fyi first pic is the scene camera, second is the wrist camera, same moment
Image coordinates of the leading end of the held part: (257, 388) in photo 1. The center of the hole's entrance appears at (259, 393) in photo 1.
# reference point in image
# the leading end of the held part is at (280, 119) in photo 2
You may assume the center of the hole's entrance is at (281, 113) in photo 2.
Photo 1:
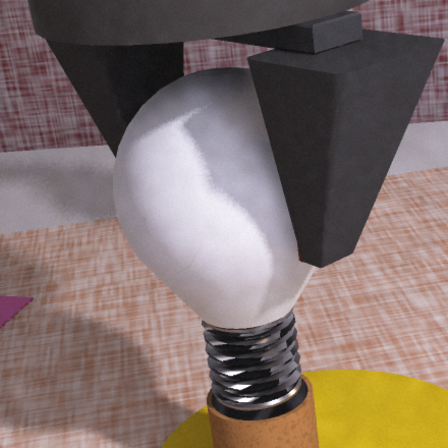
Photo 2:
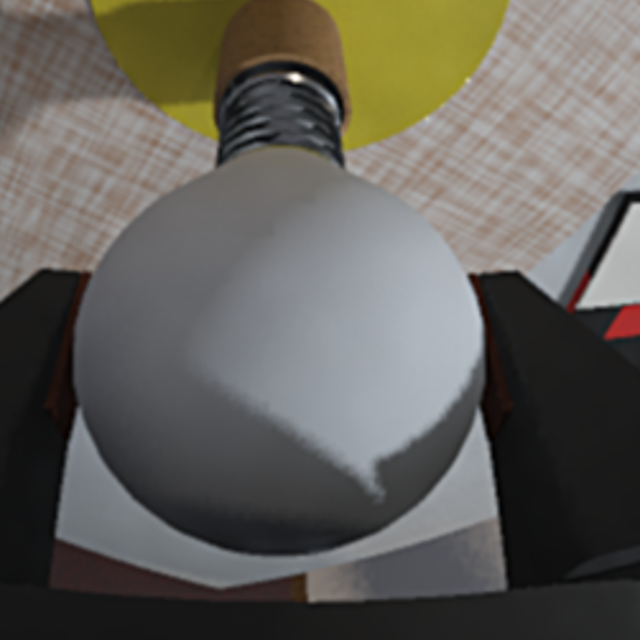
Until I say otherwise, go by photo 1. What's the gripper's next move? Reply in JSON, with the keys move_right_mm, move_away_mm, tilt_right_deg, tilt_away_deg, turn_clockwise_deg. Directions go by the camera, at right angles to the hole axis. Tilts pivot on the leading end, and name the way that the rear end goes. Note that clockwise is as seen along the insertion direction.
{"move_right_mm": 0.3, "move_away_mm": -0.2, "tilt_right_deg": 0, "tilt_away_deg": 0, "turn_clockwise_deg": 0}
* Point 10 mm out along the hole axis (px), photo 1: (255, 363)
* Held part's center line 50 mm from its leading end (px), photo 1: (235, 223)
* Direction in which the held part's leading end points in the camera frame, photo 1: [0.10, 0.88, 0.46]
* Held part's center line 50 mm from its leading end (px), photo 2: (279, 306)
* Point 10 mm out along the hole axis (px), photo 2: (281, 142)
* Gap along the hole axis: 1.8 mm
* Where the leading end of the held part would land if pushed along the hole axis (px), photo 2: (280, 114)
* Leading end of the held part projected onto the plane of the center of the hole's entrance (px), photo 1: (258, 393)
